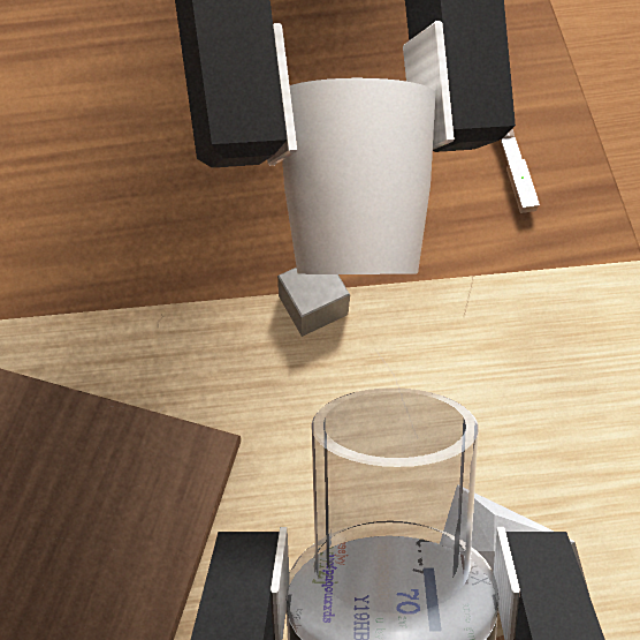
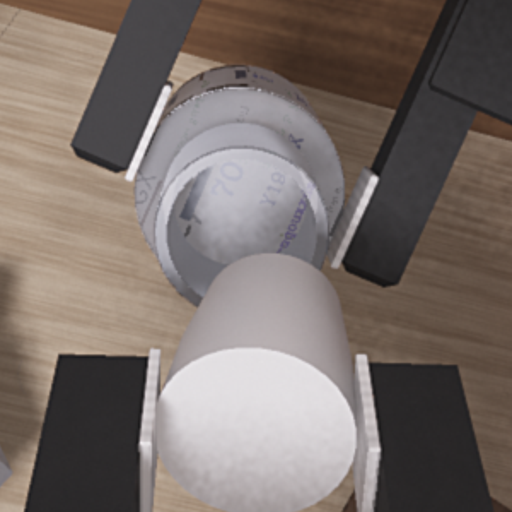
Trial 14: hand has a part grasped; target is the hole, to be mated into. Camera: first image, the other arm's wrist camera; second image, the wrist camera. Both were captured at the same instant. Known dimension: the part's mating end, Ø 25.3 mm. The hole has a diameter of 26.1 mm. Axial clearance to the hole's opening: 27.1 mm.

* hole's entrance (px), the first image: (394, 422)
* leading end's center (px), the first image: (357, 273)
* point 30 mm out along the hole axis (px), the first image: (397, 264)
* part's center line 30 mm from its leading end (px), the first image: (356, 95)
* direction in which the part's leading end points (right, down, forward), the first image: [0.00, 0.99, 0.13]
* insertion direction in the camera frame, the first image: [0.00, 0.91, 0.41]
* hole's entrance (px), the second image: (241, 233)
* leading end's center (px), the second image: (272, 314)
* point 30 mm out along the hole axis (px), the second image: (243, 276)
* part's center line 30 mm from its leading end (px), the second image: (254, 434)
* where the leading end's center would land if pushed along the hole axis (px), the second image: (267, 270)
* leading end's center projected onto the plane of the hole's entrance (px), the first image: (358, 412)
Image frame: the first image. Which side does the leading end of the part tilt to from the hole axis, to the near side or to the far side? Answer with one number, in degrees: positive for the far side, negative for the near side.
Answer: -17
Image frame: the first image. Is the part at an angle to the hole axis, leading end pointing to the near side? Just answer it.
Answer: yes
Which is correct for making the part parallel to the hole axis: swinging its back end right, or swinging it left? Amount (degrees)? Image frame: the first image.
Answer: 0 degrees
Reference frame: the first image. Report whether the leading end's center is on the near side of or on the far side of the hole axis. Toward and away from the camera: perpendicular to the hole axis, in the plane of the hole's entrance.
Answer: far side
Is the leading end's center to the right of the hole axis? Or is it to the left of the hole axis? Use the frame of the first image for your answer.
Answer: left
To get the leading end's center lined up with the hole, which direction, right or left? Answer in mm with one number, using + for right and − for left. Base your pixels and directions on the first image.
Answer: 7
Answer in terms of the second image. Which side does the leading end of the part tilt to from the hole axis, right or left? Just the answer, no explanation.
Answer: right
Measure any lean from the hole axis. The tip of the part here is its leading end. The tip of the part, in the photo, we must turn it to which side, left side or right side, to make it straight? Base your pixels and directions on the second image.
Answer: left
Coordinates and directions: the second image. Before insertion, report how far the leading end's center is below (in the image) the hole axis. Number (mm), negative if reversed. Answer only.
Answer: 7
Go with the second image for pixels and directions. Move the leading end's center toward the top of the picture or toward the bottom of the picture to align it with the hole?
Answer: up
